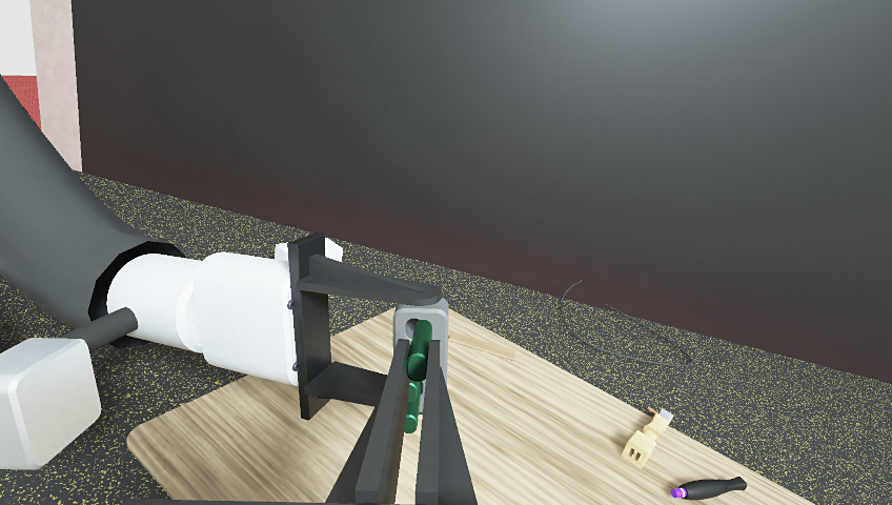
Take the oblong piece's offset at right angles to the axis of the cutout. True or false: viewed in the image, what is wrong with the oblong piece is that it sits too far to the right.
True

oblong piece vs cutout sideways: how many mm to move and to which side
3.9 mm, left

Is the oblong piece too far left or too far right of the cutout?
right

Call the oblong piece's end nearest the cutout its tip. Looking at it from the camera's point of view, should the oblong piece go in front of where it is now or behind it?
behind

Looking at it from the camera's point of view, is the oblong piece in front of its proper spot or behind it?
front

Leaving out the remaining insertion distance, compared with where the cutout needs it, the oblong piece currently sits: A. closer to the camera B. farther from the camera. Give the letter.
A

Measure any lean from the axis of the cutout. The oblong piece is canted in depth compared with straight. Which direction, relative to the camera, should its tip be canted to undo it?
Toward the camera

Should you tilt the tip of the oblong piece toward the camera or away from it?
toward
